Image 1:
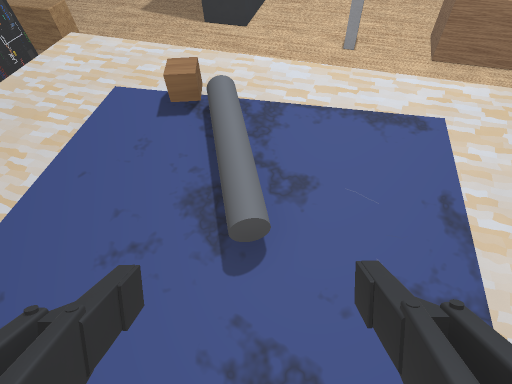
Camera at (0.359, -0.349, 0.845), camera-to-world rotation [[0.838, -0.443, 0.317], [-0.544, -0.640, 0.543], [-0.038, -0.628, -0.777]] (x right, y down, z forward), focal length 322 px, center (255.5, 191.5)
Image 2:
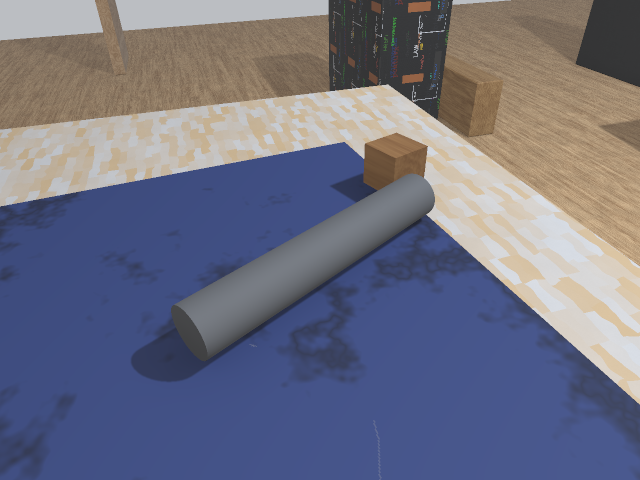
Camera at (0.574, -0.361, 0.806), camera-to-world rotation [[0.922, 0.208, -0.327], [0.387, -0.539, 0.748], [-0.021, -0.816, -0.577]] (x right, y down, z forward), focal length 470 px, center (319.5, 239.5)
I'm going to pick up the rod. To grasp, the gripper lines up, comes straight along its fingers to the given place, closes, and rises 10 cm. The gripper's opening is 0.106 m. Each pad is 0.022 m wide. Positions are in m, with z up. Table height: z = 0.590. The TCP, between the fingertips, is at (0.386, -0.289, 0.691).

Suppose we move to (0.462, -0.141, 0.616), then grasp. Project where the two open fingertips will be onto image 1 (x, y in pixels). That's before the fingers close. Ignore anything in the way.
(185, 158) and (290, 155)

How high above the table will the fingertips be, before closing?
0.026 m

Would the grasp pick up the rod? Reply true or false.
true

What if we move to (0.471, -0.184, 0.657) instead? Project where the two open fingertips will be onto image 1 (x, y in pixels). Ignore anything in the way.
(206, 149) and (332, 145)

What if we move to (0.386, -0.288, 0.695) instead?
(139, 280) and (355, 277)

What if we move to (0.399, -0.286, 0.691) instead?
(163, 268) and (369, 264)

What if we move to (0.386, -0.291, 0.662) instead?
(160, 309) and (346, 306)
